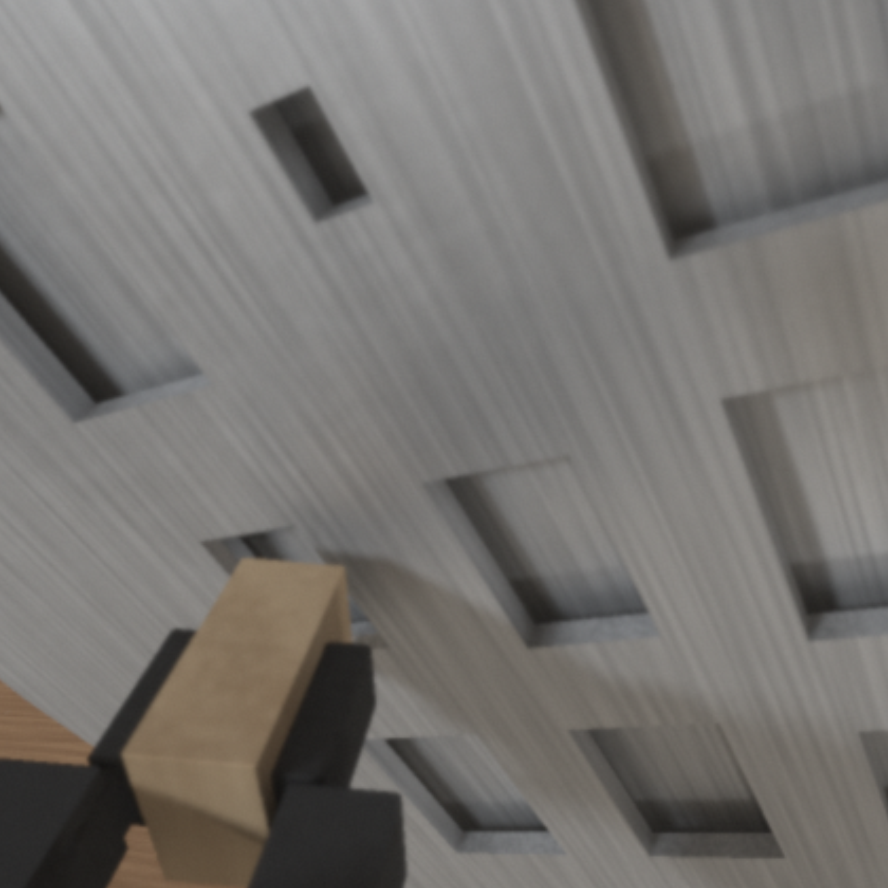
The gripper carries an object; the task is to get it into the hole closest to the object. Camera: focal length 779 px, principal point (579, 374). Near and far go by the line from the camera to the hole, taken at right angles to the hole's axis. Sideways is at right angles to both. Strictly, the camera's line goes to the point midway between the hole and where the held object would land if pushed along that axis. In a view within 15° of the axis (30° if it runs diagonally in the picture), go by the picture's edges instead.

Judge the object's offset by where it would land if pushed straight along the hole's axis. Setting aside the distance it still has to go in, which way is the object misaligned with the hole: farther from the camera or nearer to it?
Nearer
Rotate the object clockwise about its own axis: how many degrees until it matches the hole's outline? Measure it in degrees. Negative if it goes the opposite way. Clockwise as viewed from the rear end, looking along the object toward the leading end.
-25.3
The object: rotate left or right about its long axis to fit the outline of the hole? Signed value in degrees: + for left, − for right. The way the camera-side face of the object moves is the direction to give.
25.3
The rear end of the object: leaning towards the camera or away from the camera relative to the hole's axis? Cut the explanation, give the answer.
Towards
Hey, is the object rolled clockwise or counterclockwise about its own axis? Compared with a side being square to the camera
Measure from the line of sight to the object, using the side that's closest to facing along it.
Counterclockwise
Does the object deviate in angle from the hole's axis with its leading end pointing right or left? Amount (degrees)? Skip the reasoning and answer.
3.8° left
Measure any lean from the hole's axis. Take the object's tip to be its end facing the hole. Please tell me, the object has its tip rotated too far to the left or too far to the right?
Too far to the left.
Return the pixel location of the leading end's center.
(303, 622)
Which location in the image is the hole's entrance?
(297, 596)
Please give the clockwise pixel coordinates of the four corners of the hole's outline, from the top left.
(214, 548), (292, 534), (376, 642), (302, 649)
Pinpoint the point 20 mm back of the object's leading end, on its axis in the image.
(254, 726)
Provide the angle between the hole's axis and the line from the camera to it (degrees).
58.8
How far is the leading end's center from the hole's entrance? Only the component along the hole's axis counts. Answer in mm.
8.4 mm
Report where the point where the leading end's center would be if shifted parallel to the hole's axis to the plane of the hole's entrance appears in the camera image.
(325, 583)
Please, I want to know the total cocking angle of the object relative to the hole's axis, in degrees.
10.4
